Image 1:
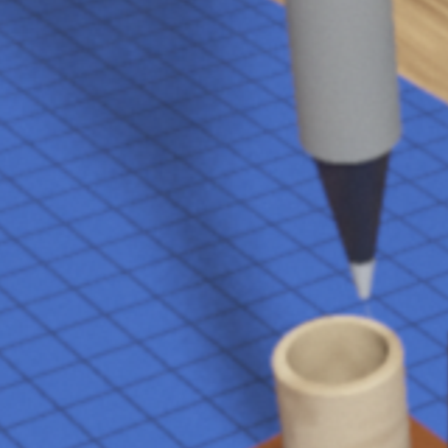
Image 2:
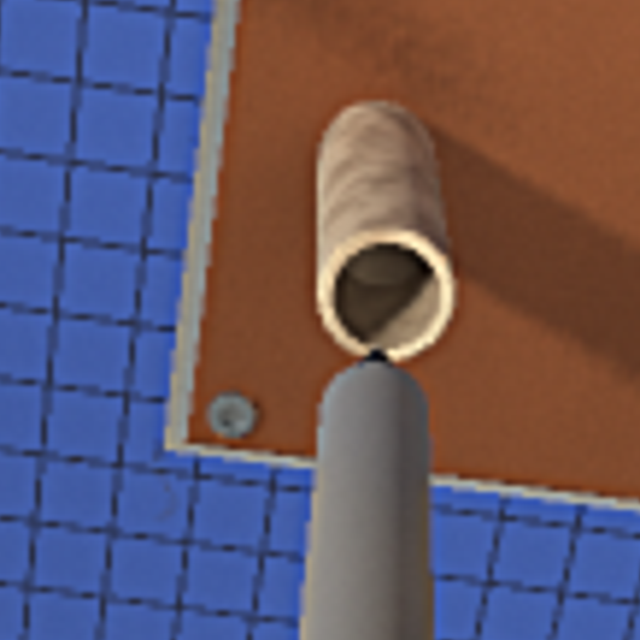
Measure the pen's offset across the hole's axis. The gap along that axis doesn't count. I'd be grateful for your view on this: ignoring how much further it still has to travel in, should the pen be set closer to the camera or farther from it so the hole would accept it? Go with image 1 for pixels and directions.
closer
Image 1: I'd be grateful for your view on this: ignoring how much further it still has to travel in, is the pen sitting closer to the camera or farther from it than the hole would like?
farther
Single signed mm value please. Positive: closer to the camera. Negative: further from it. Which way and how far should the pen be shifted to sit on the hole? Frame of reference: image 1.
2
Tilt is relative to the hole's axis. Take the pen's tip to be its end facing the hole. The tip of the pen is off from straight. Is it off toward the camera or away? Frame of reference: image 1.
away
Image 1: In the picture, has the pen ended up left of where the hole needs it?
No
